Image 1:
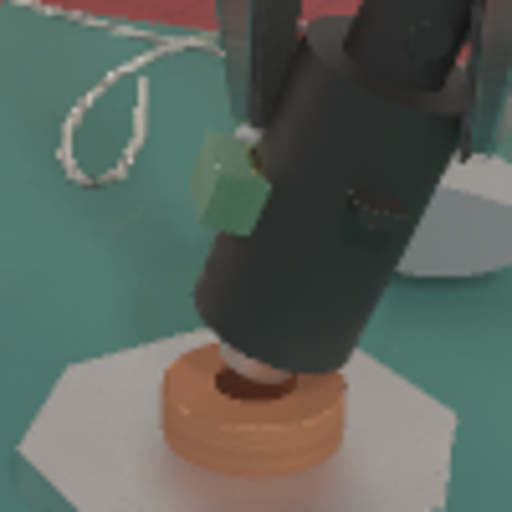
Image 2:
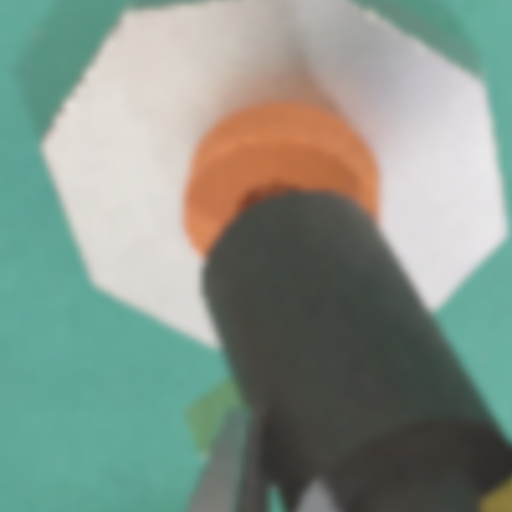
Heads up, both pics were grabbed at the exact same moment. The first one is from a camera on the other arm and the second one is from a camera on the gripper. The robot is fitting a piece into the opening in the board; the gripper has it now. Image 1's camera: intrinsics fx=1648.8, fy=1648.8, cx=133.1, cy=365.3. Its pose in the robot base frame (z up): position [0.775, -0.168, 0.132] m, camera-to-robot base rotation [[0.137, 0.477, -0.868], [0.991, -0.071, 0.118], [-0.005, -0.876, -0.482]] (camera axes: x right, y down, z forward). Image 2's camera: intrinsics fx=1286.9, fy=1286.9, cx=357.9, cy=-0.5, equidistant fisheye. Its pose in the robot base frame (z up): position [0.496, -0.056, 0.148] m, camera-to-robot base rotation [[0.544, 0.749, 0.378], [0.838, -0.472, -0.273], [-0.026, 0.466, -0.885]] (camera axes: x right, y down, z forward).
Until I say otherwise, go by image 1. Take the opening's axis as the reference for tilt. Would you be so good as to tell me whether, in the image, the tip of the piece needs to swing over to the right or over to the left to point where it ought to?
It needs to swing 19° over to the right.

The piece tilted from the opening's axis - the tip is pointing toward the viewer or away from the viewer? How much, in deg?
5 deg away

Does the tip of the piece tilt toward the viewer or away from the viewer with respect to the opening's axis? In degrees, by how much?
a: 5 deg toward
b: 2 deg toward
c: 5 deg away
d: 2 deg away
c
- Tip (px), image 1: [255, 358]
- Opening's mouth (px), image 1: [254, 380]
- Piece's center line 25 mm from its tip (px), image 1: [322, 214]
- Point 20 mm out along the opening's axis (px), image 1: [259, 253]
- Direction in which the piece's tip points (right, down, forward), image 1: [-0.32, 0.77, 0.56]
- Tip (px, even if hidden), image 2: [278, 237]
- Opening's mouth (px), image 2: [280, 221]
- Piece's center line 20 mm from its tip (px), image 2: [325, 334]
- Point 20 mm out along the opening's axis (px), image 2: [267, 324]
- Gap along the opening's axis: 3.5 mm
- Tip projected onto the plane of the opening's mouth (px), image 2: [280, 220]
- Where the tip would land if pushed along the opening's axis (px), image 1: [254, 380]
